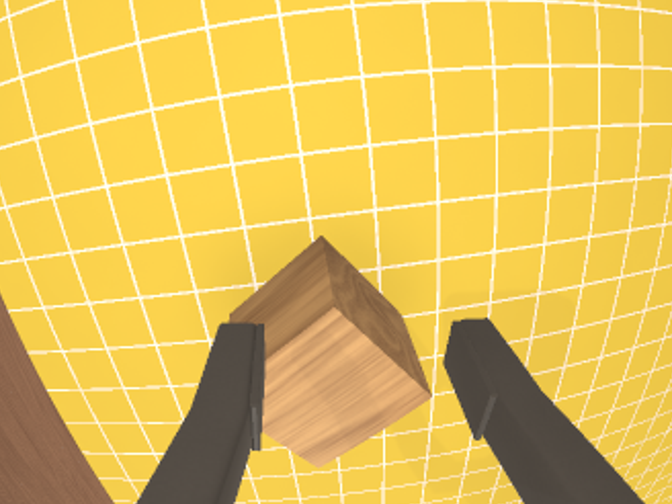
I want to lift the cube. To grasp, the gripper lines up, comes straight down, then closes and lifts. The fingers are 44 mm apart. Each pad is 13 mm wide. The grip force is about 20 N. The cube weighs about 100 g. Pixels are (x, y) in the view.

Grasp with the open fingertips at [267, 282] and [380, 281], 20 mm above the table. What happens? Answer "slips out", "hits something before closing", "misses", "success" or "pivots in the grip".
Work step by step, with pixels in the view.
Way in: clear.
The fingers overlap it by 36 mm from their tips.
They meet a corner or a slope.
That's too steep for friction to hold.
Answer: slips out
